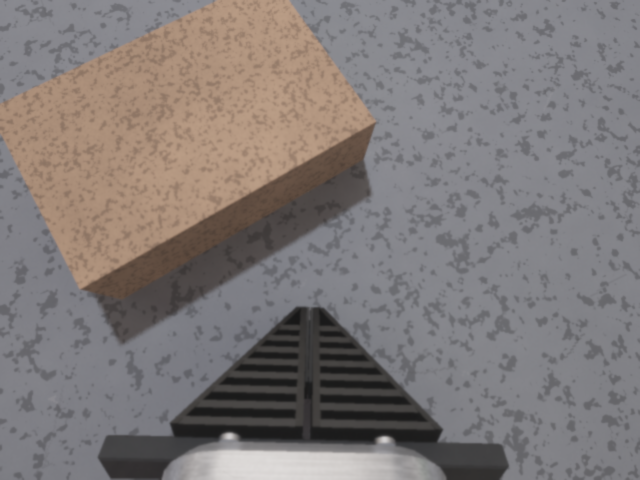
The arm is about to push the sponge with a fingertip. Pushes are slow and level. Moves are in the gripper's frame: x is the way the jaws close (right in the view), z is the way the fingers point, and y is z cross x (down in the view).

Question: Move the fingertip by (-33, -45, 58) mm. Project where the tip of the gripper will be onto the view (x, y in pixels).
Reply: (226, 113)

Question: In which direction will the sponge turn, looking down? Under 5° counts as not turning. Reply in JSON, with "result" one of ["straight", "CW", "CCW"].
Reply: {"result": "CCW"}

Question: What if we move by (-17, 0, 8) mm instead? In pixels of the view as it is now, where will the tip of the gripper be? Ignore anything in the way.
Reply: (261, 297)

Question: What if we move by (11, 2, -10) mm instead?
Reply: (342, 345)
